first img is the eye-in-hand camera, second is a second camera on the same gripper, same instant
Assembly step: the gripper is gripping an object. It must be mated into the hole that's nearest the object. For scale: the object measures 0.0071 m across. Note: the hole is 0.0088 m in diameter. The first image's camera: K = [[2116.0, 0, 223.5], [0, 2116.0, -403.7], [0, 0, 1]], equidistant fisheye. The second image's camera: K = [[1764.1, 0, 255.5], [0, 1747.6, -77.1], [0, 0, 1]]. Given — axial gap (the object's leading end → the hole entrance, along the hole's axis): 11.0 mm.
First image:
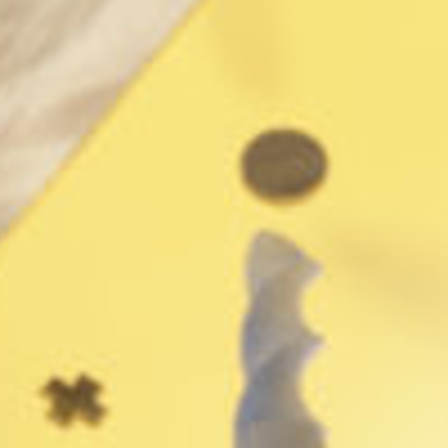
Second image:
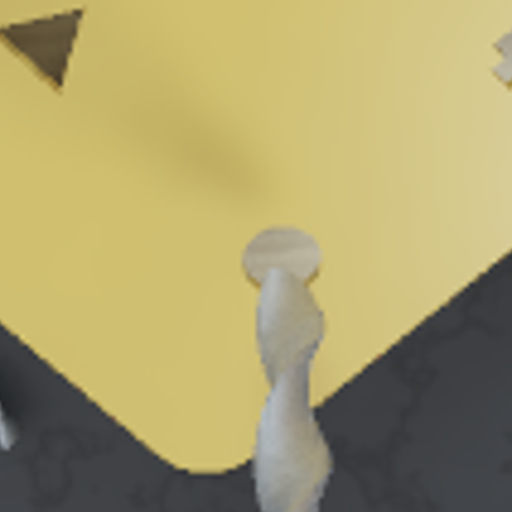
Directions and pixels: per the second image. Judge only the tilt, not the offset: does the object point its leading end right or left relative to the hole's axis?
Right
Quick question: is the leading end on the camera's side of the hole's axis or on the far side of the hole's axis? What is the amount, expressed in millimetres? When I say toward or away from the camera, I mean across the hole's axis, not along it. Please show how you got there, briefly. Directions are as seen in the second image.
The second image: leading end at (290, 288), hole at (282, 261)
The first image: leading end at (284, 255), hole at (284, 167)
Let g be the gap along the axis, d the offset away from the second image's camera, and s the offset to the right in the second image
s ≈ 0.7 mm
In the second image it looks 2.8 mm out along the axis: 0.51 g + 0.86 d = 2.8
In the first image it looks 8.1 mm out along the axis: 0.47 g - 0.85 d + 0.24 s = 8.1
Solving: g = 11.0 mm, d = -3.3 mm
=> Camera's side, 3.3 mm
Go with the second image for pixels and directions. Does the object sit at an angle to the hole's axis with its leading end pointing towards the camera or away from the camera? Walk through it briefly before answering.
Leading end at (290, 288)
20 mm back along its center line: (292, 436)
If it were straight, that would be at (301, 405)
The difference has a component of 32.2 px away from the camera
At about 9.08 px/mm, that's 32.2 / 9.08 = 3.5 mm
Its back end leans asin(3.5 / 20) = 10° that way, so its leading end points towards the camera
=> Towards
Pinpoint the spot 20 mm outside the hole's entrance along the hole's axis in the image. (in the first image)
(280, 273)
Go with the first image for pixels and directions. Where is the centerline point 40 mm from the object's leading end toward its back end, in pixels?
(280, 434)
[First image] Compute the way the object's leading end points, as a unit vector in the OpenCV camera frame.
[0.03, -0.03, 1.00]
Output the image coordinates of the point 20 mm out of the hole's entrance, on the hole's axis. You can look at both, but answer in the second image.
(291, 367)
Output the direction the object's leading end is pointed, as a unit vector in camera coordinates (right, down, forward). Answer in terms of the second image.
[0.01, -0.51, 0.86]
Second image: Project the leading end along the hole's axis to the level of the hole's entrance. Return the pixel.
(285, 234)
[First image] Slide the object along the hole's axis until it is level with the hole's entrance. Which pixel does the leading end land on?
(285, 198)
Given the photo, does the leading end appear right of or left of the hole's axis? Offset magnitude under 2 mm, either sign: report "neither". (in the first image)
neither
